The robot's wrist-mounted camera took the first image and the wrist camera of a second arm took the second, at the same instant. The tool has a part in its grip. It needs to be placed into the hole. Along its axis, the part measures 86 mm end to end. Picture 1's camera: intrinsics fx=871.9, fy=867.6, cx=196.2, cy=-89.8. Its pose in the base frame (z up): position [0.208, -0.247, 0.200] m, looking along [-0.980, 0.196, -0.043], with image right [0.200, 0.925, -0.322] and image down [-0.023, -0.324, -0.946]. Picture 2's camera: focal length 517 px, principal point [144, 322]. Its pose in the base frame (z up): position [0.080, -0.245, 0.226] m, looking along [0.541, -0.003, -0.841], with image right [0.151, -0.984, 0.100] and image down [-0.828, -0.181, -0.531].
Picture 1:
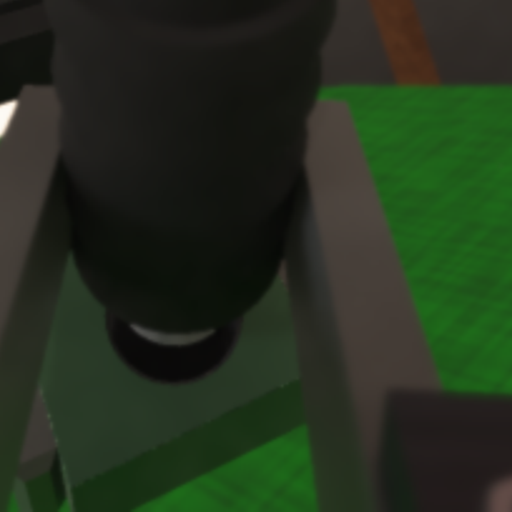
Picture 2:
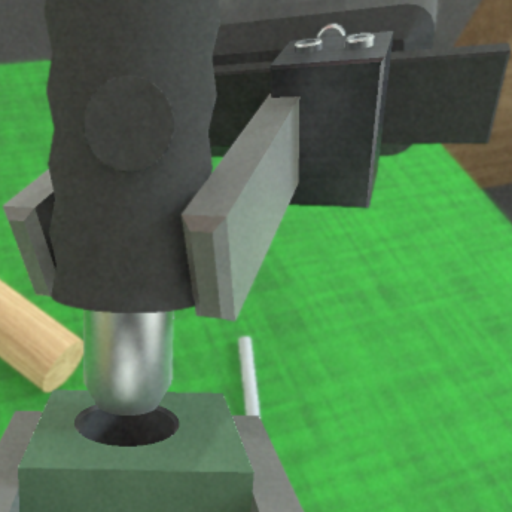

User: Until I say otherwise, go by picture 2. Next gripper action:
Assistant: It's lined up and straight, so push it straight in.
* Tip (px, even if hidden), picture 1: [174, 299]
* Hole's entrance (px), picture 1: [174, 312]
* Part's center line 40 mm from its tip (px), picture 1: [186, 74]
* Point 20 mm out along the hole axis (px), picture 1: [178, 221]
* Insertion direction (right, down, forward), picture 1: [-0.04, 0.75, 0.66]
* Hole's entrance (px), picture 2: [127, 421]
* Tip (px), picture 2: [127, 402]
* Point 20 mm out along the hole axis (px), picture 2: [129, 290]
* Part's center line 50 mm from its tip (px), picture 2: [132, 27]
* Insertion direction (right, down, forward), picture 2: [-0.02, 0.97, 0.25]
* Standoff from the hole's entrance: 3.1 mm
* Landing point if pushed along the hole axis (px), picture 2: [127, 421]
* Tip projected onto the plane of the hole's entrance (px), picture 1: [174, 312]
